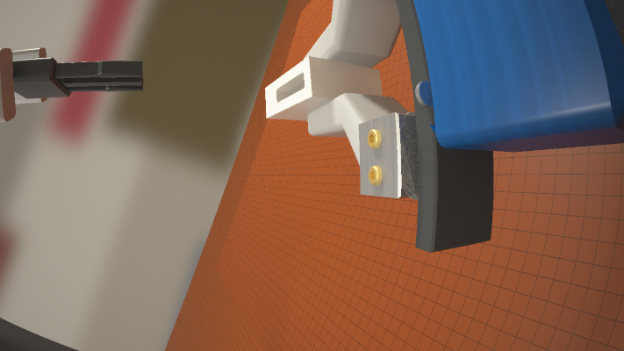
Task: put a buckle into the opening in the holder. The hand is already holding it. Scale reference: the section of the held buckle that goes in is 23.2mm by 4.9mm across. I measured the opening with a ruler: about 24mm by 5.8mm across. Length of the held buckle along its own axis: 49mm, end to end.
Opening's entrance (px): [289, 88]
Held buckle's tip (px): [142, 77]
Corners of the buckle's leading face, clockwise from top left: [142, 60], [143, 79], [142, 91], [141, 75]
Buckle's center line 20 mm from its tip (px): [87, 77]
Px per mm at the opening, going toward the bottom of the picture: 2.7
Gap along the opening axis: 52.9 mm
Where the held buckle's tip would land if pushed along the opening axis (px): [283, 85]
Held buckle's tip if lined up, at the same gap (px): [142, 80]
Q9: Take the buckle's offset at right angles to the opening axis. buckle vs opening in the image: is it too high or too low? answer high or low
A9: high
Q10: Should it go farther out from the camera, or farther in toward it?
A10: Farther in toward the camera, 5.3 mm.
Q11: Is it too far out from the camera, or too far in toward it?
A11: Too far out from the camera, 5.3 mm.
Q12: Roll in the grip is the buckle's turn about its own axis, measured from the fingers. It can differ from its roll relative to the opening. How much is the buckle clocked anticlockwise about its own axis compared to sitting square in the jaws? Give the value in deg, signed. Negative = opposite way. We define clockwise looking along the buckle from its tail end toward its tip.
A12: 21
